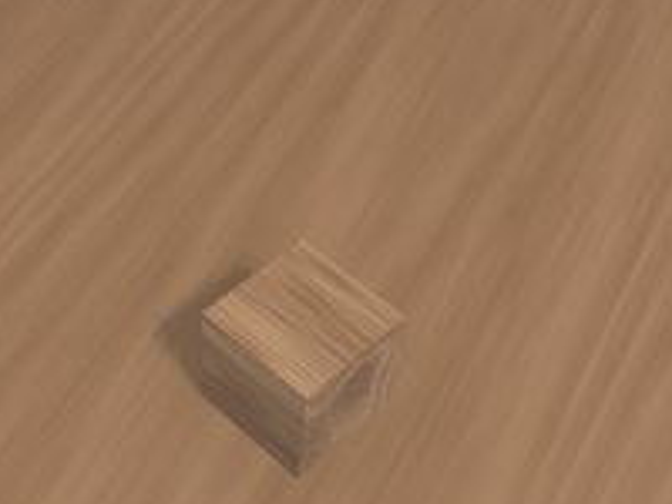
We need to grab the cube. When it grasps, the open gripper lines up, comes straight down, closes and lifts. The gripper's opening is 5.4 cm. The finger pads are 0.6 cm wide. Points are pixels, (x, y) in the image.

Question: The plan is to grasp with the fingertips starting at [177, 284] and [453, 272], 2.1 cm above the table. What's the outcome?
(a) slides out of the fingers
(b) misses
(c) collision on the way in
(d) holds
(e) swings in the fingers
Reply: a
